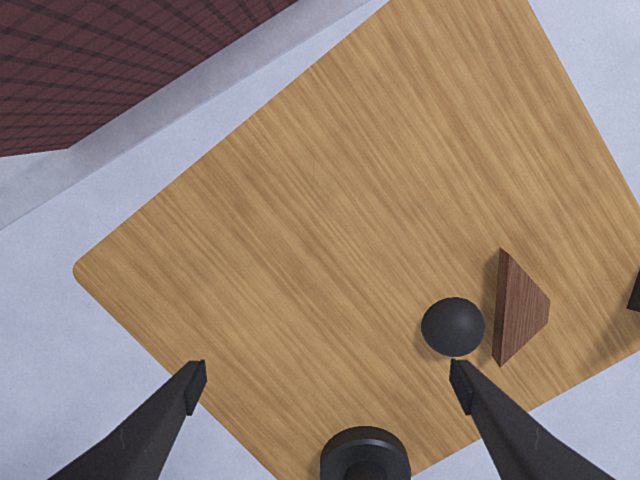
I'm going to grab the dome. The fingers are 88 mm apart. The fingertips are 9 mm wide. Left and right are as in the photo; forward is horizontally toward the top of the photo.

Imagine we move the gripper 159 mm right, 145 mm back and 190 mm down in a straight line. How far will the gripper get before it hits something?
All the way
